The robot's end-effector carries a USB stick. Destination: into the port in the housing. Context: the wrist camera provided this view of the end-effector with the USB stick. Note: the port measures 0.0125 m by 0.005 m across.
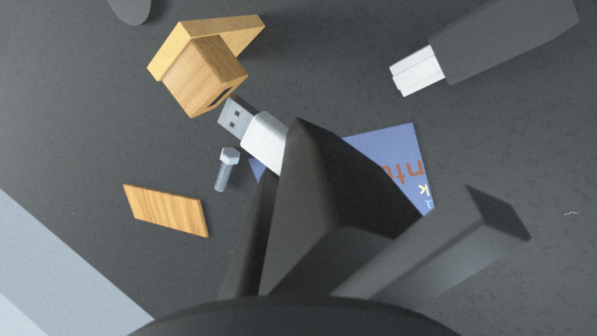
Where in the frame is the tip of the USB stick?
[225, 107]
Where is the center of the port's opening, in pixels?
[219, 97]
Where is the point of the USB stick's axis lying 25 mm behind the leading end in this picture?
[280, 149]
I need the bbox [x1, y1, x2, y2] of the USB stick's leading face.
[216, 92, 235, 122]
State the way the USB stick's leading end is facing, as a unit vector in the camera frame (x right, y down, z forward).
[-0.79, -0.61, 0.06]
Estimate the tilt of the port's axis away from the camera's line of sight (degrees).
79°
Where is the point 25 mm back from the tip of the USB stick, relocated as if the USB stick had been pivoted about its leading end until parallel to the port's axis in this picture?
[267, 163]
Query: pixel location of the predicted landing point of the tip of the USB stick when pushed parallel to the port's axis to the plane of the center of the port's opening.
[218, 97]
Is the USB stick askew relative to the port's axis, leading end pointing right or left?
Left
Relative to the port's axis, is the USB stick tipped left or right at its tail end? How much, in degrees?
Right, 16°
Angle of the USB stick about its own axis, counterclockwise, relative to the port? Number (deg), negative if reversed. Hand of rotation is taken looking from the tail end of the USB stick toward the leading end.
0
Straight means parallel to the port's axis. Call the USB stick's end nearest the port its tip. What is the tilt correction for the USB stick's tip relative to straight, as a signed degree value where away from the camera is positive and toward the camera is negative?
-12°
